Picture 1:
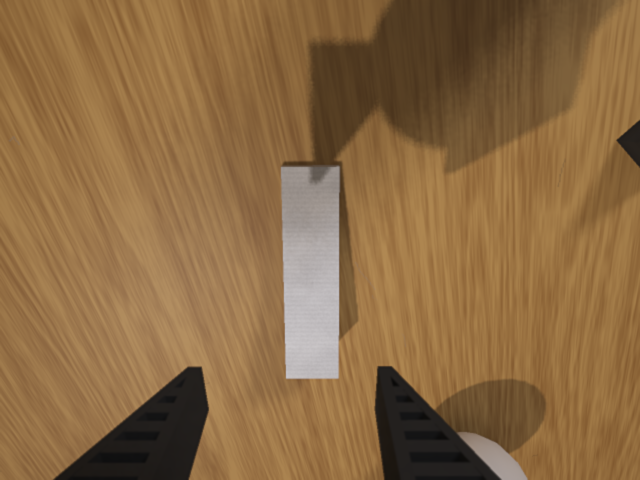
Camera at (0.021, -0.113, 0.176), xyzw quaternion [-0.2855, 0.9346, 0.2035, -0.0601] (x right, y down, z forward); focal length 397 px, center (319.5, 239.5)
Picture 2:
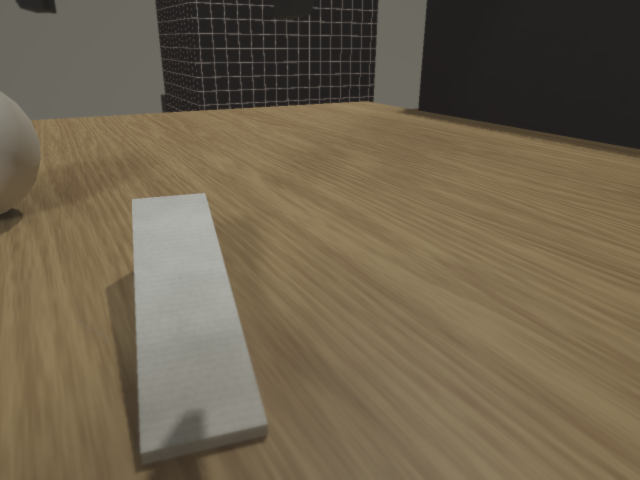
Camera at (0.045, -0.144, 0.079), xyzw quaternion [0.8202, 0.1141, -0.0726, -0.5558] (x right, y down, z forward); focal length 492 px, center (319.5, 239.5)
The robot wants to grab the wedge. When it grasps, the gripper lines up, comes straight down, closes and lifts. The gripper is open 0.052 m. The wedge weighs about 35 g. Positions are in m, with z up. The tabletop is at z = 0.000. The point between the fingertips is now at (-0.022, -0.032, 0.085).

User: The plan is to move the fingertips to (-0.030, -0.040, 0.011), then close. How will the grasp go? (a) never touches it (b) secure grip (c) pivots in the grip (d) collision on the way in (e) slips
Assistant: b
